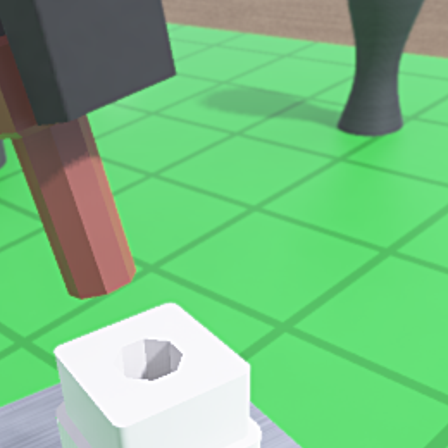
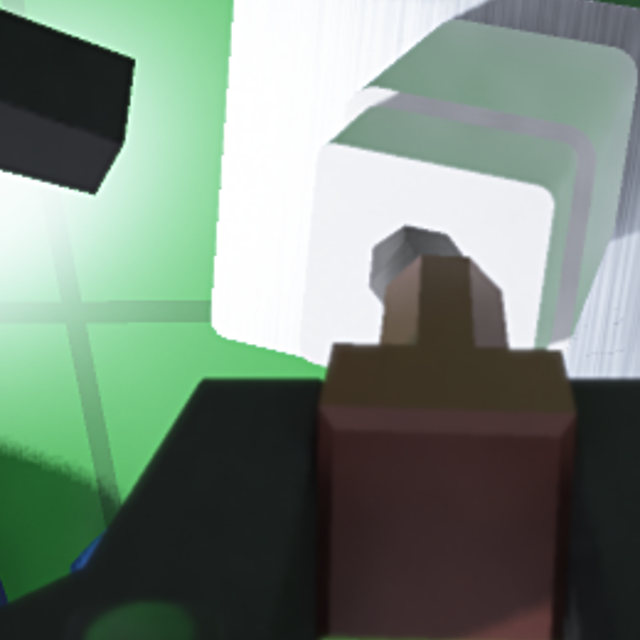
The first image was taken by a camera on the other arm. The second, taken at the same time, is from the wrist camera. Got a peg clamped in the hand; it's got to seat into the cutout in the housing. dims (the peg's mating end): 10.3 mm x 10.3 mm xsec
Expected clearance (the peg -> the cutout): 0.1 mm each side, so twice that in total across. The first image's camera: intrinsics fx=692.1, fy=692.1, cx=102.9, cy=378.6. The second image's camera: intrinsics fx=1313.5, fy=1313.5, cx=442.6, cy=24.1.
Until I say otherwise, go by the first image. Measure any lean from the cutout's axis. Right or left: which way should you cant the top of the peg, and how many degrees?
Right, 11 degrees
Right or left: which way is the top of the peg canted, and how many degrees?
Left, 11 degrees
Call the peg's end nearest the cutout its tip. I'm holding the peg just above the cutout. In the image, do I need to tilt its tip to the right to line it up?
No
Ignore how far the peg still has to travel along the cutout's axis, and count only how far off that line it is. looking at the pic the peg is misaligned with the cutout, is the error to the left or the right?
to the left
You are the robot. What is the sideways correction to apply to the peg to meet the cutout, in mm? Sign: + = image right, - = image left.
+6 mm
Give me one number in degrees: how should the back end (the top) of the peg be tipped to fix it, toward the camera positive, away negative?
+11°
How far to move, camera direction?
3 mm toward the camera.
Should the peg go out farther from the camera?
No
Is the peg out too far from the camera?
Yes
